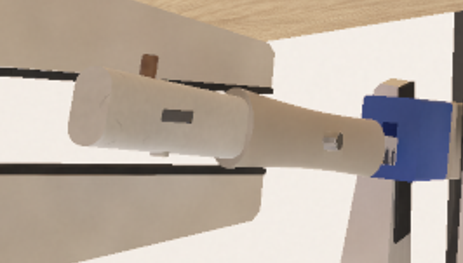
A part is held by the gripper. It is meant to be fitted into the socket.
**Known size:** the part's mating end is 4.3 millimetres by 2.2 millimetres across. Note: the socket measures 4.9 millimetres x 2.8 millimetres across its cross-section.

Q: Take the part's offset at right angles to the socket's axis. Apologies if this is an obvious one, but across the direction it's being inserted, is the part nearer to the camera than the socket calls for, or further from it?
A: nearer
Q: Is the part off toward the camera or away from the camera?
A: toward the camera
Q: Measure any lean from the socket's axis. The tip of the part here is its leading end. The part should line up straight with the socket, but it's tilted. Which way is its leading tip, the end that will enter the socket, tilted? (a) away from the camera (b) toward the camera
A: a
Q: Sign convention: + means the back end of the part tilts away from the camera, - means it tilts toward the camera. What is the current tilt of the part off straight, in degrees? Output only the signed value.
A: -11.5
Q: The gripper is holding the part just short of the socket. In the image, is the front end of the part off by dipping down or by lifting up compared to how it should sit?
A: down
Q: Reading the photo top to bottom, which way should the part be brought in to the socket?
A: Toward the top
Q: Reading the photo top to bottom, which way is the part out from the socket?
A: Toward the bottom
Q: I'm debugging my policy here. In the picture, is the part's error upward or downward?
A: Downward
